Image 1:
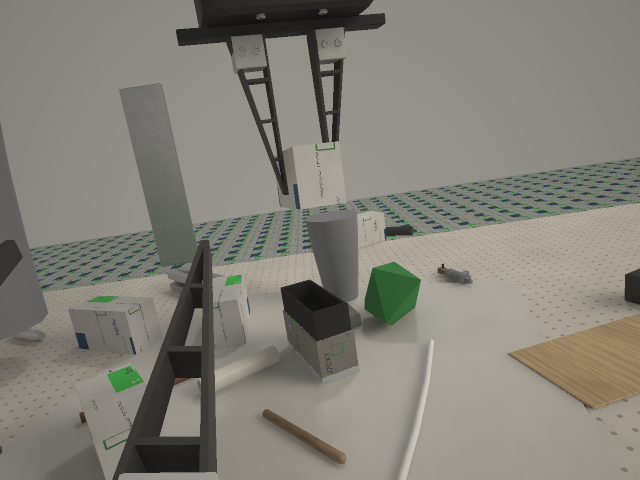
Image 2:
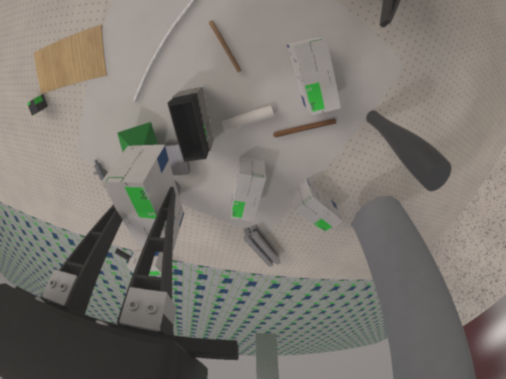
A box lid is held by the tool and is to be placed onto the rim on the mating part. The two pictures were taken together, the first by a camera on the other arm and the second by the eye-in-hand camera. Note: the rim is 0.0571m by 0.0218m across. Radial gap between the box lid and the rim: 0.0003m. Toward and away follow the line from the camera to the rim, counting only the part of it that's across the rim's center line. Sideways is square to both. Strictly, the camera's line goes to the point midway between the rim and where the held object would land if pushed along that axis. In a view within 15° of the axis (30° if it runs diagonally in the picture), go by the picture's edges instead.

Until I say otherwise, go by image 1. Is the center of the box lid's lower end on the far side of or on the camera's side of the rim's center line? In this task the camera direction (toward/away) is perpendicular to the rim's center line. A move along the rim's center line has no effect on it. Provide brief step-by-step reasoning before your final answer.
Image 1: leading end at [310, 205], rim at [311, 295]
Image 2: leading end at [157, 182], rim at [187, 131]
Let g be the gap along the axis, d the offset away from image 1's camera, and s the offset to the right in image 1
s ≈ 7.8 mm
In image 1 it looks 55.3 mm out along the axis: 0.94 g + 0.35 d - 0.01 s = 55.3
In image 2 it looks 40.9 mm out along the axis: 0.46 g + 0.82 d + 0.34 s = 40.9
Solving: g = 52.5 mm, d = 17.2 mm
=> far side
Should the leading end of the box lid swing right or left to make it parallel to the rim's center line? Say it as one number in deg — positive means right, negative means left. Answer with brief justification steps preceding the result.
Leading end at [310, 205]
30 mm back along its center line: [303, 157]
If it were straight, that would be at [302, 157]
The difference has a component of 1.1 px right
At about 1.62 px/mm, that's 1.1 / 1.62 = 0.7 mm
Its tail end leans asin(0.7 / 30) = 1° that way, so its leading end points left
=> 1
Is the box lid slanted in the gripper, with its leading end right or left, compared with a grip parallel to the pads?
left
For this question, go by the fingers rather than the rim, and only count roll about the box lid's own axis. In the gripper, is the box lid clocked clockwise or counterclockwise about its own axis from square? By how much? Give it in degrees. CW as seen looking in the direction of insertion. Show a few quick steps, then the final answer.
Across its leading end, its midline runs from [289, 208] to [330, 202]
Square in the fingers, that would run from [289, 208] to [330, 202]
So it's rolled about 0°
=> 0°
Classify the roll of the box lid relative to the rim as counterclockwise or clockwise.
clockwise
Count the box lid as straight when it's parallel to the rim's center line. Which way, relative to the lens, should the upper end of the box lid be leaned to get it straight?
Toward the lens
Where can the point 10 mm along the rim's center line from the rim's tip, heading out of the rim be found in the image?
[308, 279]
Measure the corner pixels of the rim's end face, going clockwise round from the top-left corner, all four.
[280, 287], [310, 279], [347, 303], [312, 314]
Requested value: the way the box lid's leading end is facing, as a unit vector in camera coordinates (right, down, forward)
[0.13, 0.98, 0.13]
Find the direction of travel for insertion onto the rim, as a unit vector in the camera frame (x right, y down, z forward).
[0.14, 0.96, 0.23]
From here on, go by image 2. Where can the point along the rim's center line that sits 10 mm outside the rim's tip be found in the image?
[184, 136]
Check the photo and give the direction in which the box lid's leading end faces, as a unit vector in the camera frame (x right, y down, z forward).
[0.03, -0.67, 0.74]
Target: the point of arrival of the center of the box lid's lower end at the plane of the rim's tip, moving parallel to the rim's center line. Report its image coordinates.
[177, 148]
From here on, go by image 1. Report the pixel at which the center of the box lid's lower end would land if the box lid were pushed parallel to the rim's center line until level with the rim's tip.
[321, 283]
